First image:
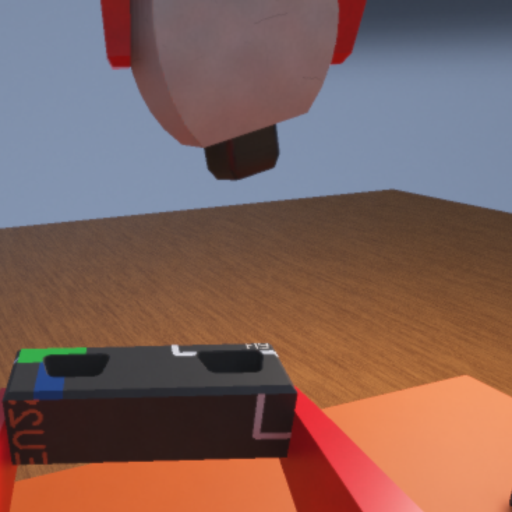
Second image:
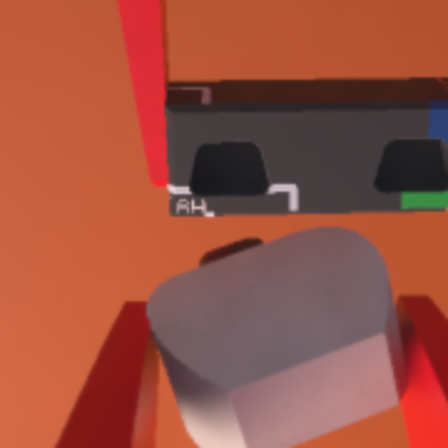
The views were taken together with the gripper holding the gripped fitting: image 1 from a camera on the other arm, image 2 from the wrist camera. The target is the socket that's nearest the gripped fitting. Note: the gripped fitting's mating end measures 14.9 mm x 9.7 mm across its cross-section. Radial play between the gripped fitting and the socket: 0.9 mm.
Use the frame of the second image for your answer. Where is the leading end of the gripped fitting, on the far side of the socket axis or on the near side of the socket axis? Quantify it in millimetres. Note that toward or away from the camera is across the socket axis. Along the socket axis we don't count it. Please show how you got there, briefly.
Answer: The second image: tip at (232, 264), socket at (229, 169)
The first image: tip at (248, 172), socket at (232, 361)
Let g be the gap along the axis, d the offset away from the second image's camera, and s the offset to the right in the second image
s ≈ -0.1 mm
In the second image it looks 16.2 mm out along the axis: 0.33 g + 0.95 d = 16.2
In the first image it looks 40.2 mm out along the axis: 0.88 g + 0.45 d - 0.11 s = 40.2
Solving: g = 44.9 mm, d = 1.4 mm
So: far side, 1.4 mm
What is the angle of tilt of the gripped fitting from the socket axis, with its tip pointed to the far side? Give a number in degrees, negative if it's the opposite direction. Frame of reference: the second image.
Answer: -2
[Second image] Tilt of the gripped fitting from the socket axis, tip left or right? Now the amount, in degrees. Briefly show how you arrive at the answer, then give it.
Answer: Tip at (232, 264)
30 mm back along its center line: (286, 349)
If it were straight, that would be at (235, 349)
The difference has a component of 51.0 px right
At about 6.86 px/mm, that's 51.0 / 6.86 = 7.4 mm
Its tail end leans asin(7.4 / 30) = 14° that way, so its tip points left
So: left, 14 degrees
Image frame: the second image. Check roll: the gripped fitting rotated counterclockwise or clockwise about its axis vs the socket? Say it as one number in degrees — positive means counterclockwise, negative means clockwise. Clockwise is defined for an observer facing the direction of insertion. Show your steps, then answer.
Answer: Across its tip, its midline runs from (199, 276) to (264, 252)
Matched to the socket, that would run from (198, 268) to (265, 259)
So it's rolled about 14° counterclockwise
So: 14
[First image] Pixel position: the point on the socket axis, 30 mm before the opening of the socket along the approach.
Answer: (243, 242)
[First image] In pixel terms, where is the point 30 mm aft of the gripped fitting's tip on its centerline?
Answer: (223, 6)
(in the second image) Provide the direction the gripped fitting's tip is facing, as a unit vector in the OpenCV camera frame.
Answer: [-0.30, -0.45, 0.84]
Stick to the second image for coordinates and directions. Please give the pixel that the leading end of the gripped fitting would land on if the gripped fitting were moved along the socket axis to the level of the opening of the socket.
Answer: (229, 176)
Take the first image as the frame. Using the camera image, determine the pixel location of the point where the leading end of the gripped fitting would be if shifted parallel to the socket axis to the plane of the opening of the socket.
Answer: (231, 358)
